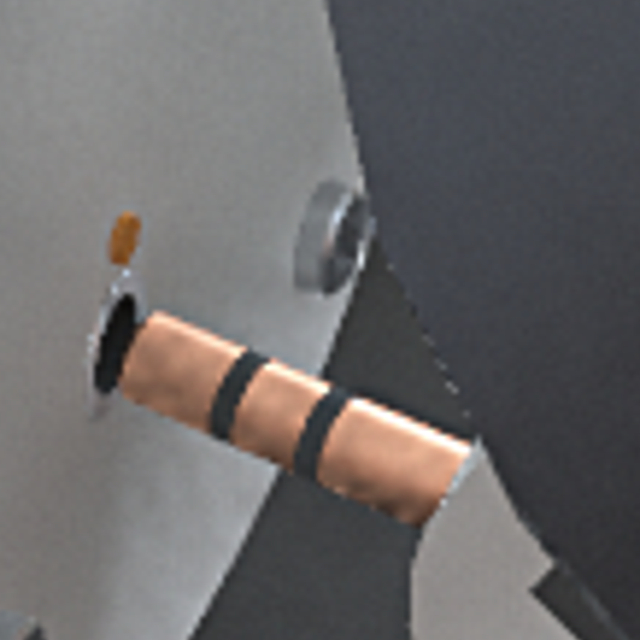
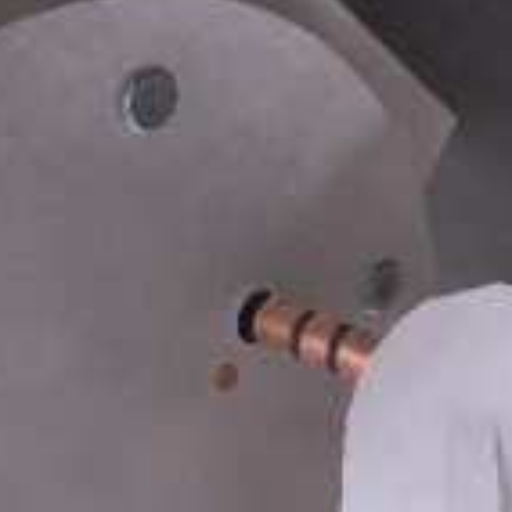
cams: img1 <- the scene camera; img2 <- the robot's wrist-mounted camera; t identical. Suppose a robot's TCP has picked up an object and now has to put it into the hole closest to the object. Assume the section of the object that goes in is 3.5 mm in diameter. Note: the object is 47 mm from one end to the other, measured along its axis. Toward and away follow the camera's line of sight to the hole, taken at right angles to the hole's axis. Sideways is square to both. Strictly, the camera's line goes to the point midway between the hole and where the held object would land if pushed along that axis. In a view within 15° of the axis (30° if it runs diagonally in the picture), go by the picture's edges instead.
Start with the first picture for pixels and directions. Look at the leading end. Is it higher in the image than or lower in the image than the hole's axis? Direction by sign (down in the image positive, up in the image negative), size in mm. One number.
+0.1
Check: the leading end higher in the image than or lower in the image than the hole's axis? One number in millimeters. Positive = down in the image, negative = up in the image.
+0.1
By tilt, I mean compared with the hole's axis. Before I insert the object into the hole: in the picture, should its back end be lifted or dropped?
Lifted
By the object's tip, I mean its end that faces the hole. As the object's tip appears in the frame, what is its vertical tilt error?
Tip tilted up
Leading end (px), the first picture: (132, 350)
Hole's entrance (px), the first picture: (114, 344)
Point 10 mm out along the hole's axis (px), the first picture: (370, 414)
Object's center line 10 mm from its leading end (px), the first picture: (373, 456)
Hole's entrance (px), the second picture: (256, 316)
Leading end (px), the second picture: (263, 319)
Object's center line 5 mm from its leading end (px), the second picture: (312, 337)
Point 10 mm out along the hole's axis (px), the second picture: (344, 361)
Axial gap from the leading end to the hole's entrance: 0.7 mm
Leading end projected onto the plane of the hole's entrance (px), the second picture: (257, 316)
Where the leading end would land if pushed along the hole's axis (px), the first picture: (114, 345)
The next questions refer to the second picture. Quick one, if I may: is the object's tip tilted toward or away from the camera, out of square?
Toward
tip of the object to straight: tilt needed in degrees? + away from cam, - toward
+7°
